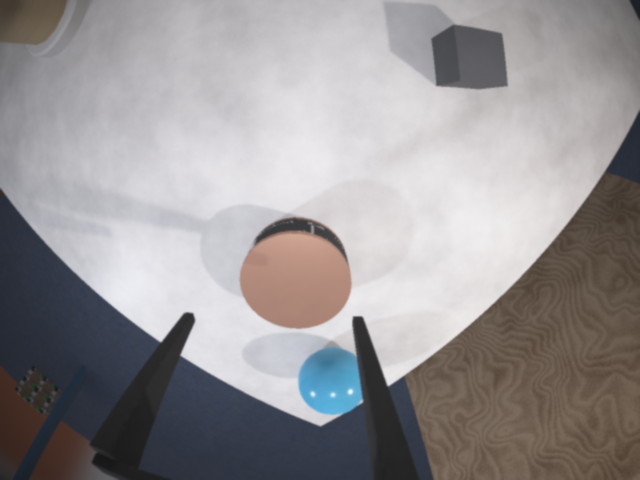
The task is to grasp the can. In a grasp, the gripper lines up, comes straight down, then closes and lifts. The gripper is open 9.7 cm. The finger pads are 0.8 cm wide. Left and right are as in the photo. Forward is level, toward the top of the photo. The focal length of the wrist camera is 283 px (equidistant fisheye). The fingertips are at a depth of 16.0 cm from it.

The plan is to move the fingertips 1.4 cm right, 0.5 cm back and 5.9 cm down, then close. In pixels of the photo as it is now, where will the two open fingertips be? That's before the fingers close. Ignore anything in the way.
(238, 276) and (361, 276)

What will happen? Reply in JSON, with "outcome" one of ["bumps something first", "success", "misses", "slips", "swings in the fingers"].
{"outcome": "success"}
